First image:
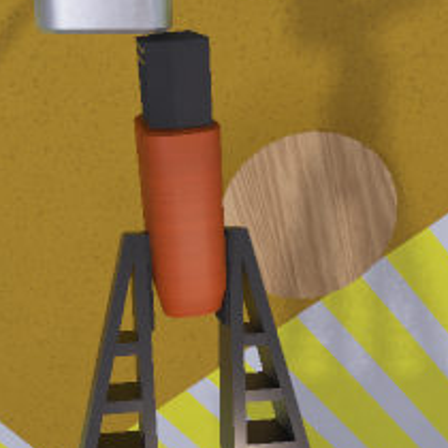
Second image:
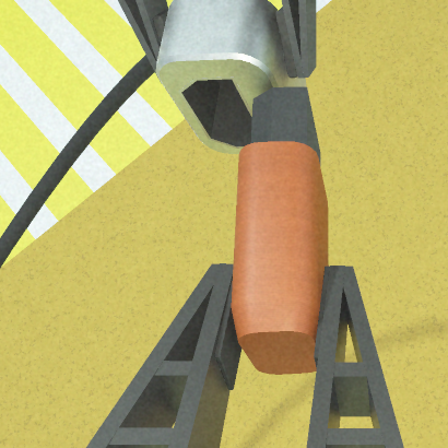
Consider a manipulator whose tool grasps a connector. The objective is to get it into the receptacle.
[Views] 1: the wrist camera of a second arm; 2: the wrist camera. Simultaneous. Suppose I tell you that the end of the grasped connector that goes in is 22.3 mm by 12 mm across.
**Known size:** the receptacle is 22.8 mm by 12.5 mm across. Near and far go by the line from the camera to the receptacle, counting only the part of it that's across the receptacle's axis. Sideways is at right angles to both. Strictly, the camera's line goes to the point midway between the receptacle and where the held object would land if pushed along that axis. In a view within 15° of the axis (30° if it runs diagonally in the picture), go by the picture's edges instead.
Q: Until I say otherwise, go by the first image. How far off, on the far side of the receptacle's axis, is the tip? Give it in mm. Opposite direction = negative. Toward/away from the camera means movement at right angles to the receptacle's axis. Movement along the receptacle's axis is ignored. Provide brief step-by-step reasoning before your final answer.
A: The first image: tip at [168, 35], receptacle at [94, 27]
The second image: tip at [287, 121], receptacle at [223, 115]
Let g be the gap along the axis, d the offset away from the first image's camera, and s the offset to the right in the first image
s ≈ 14.8 mm
In the first image it looks 1.6 mm out along the axis: 1.0 g - 0.06 d = 1.6
In the second image it looks -2.3 mm out along the axis: 0.8 g + 0.54 d - 0.26 s = -2.3
Solving: g = 1.6 mm, d = 0.5 mm
So: 0.5
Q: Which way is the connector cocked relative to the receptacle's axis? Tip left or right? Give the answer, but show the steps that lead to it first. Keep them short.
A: Tip at [168, 35]
50 mm back along its center line: [185, 270]
If it were straight, that would be at [166, 270]
The difference has a component of 18.4 px right
At about 4.19 px/mm, that's 18.4 / 4.19 = 4.4 mm
Its rear end leans asin(4.4 / 50) = 5° that way, so its tip points left
So: Left
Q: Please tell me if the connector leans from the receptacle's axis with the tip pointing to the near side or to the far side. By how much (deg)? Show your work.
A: Tip at [168, 35]
50 mm back along its center line: [185, 270]
If it were straight, that would be at [166, 270]
The difference has a component of 0.5 px to the near side
At about 1.59 px/mm, that's 0.5 / 1.59 = 0.3 mm
Its rear end leans asin(0.3 / 50) = 0° that way
So: 0 deg
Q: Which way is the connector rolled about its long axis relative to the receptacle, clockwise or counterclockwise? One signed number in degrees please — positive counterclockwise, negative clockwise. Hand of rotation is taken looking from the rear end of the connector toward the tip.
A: -7
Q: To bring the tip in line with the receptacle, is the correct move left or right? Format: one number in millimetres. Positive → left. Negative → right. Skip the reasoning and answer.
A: 14.8
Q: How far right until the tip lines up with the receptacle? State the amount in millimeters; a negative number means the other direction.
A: -14.8
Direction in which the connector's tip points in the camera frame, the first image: [-0.09, -0.85, -0.51]
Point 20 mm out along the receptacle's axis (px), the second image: [211, 190]
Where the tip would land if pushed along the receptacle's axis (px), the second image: [288, 115]
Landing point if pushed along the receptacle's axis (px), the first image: [168, 27]
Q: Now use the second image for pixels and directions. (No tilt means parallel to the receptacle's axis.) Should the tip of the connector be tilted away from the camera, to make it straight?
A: No
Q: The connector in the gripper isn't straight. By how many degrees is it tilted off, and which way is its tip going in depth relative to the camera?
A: 2°, tip away from the camera
